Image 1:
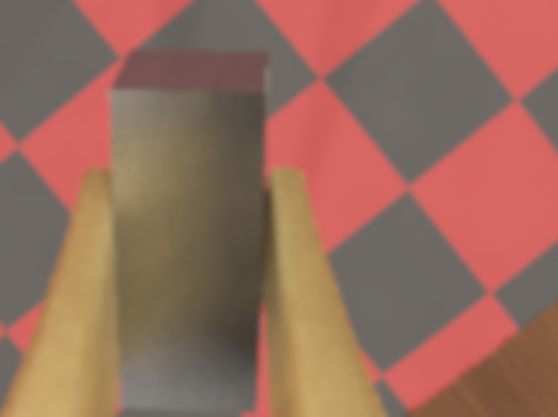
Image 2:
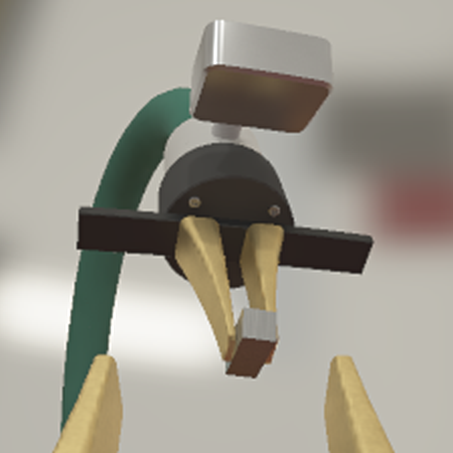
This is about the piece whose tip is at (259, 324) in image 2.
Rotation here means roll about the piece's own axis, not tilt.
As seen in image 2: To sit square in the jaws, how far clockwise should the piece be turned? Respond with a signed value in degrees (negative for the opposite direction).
-5
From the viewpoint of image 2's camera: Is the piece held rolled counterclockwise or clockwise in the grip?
Clockwise
